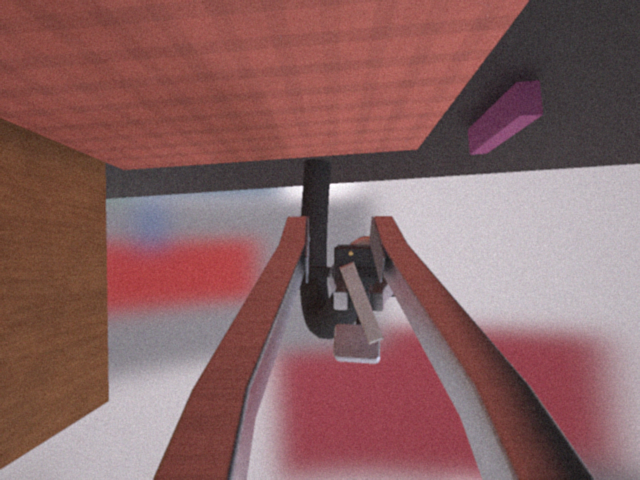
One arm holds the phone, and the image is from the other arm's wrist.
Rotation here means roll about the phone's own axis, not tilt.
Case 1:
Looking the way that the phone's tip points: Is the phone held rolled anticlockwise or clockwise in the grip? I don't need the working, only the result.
Clockwise

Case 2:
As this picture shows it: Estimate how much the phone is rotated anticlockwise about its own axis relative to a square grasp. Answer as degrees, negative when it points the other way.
22
